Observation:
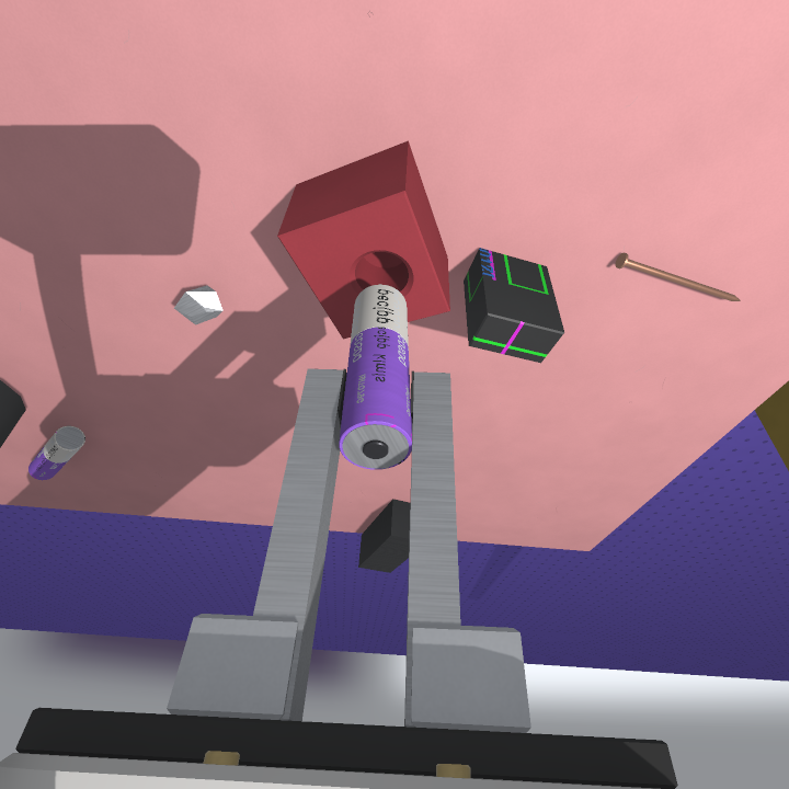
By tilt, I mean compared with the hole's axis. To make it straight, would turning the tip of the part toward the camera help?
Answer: Yes
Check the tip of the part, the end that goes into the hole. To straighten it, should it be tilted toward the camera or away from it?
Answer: Toward the camera
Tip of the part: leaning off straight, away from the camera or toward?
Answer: Away
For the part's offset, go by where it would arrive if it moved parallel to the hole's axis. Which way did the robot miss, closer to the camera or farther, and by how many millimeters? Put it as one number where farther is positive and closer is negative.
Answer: +2.1 mm
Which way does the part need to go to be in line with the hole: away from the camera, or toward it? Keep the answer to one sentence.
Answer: It needs to go toward the camera.
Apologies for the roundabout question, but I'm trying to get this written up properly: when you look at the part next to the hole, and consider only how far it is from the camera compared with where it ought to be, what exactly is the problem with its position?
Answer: It's too far from the camera
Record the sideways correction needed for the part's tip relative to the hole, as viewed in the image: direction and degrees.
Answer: Right, 2°
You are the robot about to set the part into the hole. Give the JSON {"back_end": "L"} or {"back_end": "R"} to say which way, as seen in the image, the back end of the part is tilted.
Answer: {"back_end": "R"}
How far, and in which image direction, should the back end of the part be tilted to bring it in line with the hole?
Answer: 2° to the left
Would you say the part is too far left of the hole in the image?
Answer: No
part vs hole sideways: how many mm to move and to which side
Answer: 0.8 mm, left
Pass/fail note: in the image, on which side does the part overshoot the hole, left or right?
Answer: Right
